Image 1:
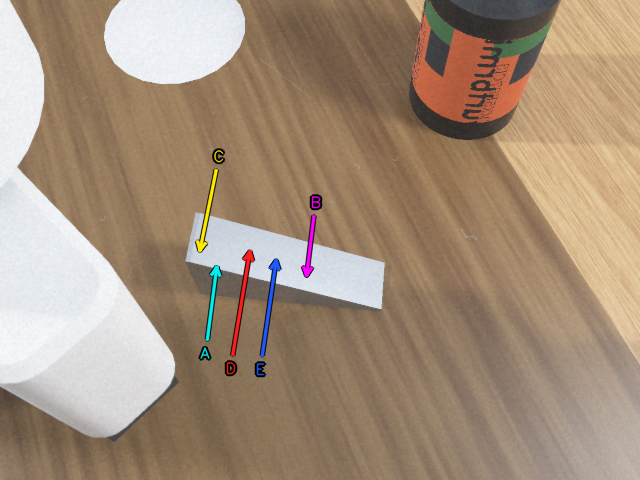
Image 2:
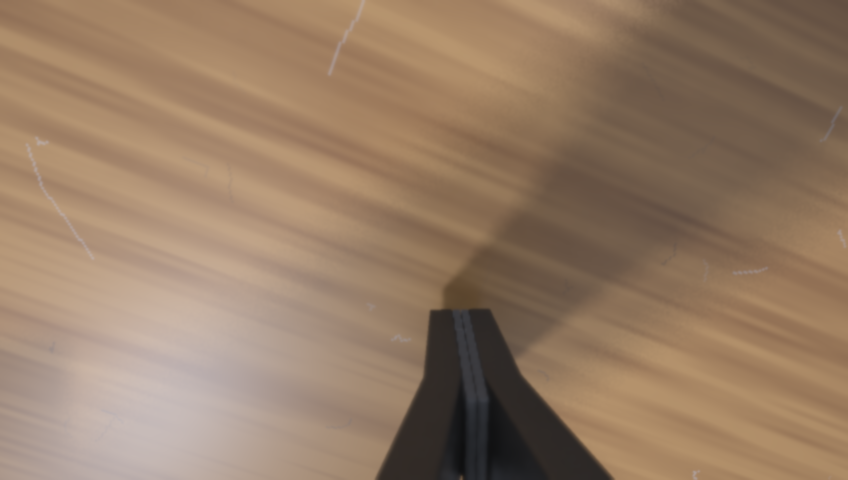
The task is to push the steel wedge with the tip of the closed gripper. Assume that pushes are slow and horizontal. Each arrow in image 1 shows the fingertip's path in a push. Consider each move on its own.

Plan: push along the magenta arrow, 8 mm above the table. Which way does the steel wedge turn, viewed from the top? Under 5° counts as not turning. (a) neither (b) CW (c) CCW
b

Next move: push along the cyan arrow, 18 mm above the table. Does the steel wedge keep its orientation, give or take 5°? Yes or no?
No
